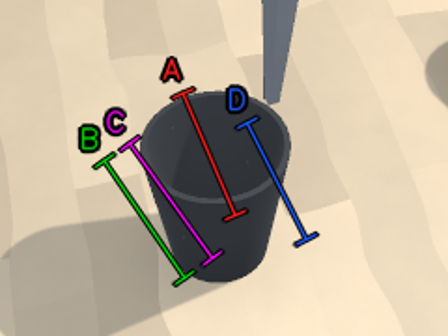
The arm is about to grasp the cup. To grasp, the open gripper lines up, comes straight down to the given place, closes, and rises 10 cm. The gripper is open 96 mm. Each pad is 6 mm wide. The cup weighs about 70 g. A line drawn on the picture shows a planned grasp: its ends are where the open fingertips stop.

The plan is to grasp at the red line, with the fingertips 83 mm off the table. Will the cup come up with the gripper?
Yes
